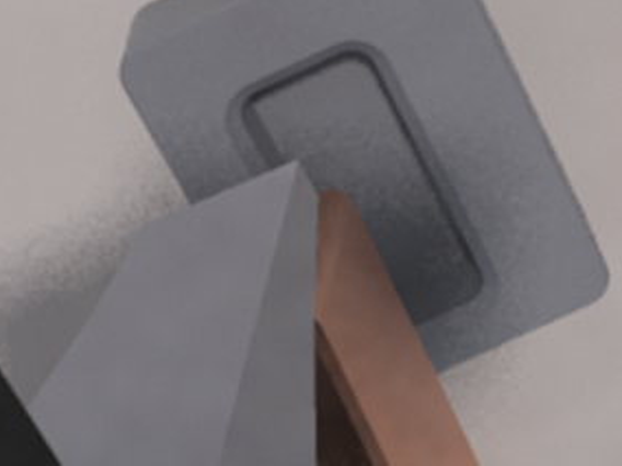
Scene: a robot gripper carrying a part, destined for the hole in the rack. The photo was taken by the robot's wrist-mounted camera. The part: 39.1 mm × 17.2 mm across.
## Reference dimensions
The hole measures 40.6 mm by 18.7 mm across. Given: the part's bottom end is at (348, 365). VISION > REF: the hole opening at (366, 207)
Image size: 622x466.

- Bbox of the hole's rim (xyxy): [231, 46, 494, 357]
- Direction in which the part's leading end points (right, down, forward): [0.01, -0.08, 1.00]
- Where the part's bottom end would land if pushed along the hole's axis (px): (338, 240)
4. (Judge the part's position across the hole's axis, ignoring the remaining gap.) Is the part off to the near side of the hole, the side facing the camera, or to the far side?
far
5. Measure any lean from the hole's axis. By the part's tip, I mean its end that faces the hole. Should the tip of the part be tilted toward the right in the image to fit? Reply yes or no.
no
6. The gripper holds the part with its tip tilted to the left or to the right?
The tip is tilted to the right.
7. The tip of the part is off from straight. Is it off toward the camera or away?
away
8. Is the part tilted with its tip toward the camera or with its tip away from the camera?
It's tilted 13° with its tip away from the camera.
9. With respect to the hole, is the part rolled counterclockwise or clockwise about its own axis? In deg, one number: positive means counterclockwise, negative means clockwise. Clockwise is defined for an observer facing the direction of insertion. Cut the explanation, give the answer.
0
